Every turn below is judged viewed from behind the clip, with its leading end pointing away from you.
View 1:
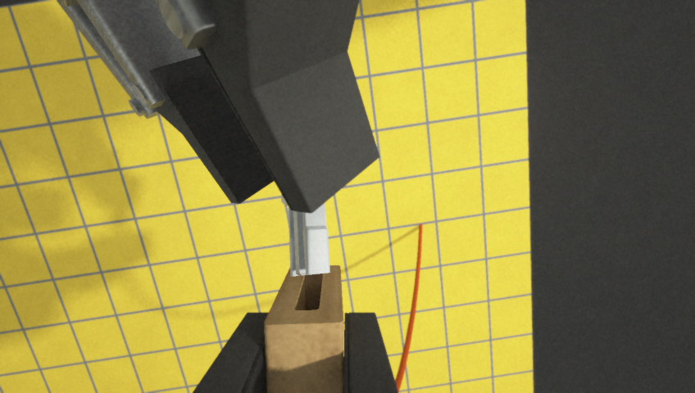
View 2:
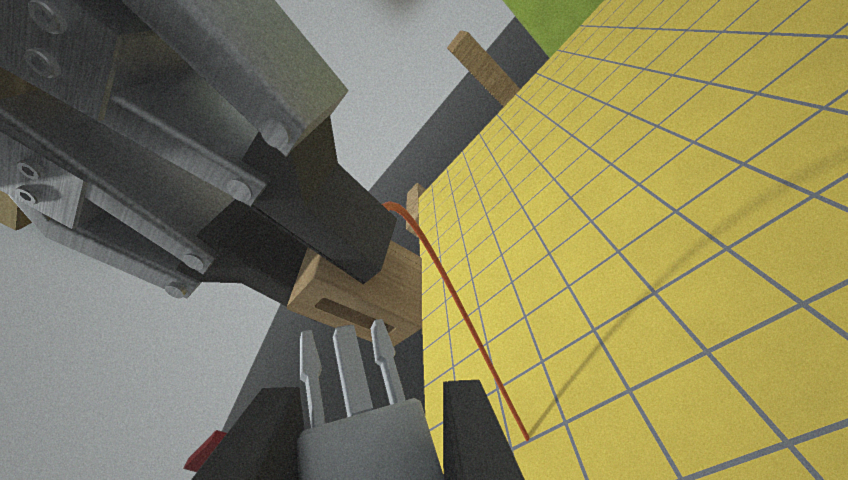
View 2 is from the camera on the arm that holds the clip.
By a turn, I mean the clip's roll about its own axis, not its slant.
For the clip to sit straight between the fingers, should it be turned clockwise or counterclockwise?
Counterclockwise
